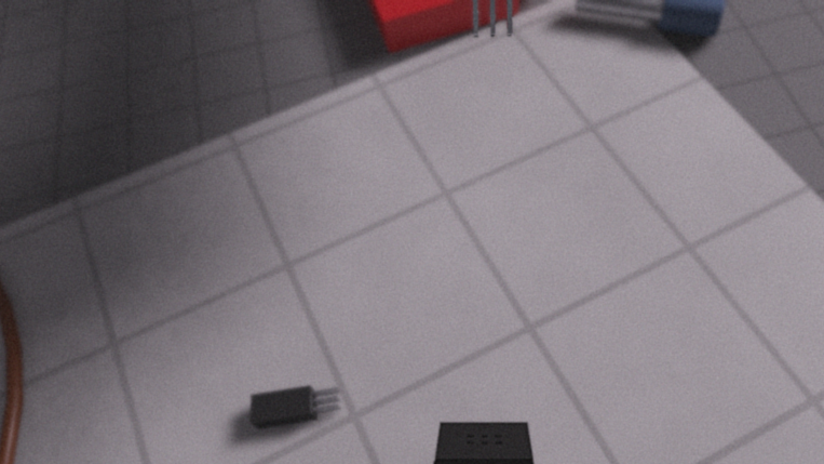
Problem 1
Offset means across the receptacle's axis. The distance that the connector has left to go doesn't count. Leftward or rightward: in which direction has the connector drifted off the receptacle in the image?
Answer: Rightward
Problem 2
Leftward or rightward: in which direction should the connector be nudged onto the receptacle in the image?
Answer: Leftward
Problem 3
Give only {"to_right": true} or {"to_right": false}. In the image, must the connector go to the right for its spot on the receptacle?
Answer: {"to_right": false}
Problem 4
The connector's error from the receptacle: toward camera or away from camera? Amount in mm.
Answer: Toward camera, 1.1 mm.
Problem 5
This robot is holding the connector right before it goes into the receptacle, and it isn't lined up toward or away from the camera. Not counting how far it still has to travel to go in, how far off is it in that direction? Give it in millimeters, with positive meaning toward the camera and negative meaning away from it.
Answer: +1.1 mm
